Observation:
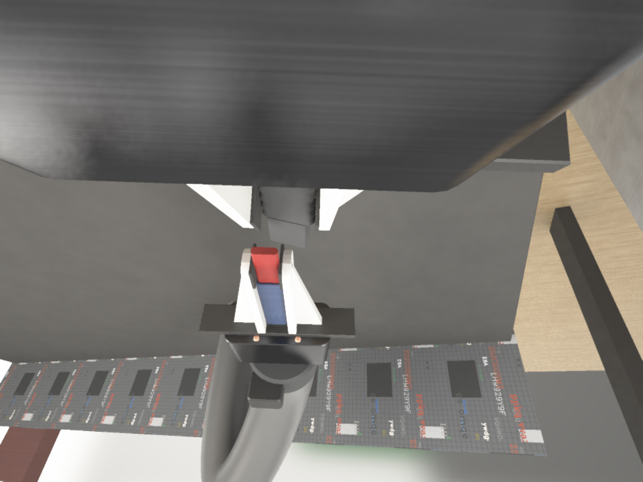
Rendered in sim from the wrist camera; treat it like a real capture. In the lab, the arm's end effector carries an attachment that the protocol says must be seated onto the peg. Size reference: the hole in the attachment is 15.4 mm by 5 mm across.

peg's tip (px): (264, 250)
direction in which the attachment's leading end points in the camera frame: [-0.03, 0.56, 0.83]
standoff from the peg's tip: 2.1 mm
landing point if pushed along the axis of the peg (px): (290, 239)
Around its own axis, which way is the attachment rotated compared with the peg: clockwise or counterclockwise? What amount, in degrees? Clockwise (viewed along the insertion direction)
13° clockwise
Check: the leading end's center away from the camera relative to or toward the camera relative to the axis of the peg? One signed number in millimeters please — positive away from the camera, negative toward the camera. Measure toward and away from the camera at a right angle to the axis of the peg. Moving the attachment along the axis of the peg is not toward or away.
5.3
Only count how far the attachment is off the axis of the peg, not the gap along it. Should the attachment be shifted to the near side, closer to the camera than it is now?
Yes
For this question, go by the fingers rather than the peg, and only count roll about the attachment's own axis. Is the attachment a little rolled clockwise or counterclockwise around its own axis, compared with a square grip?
clockwise
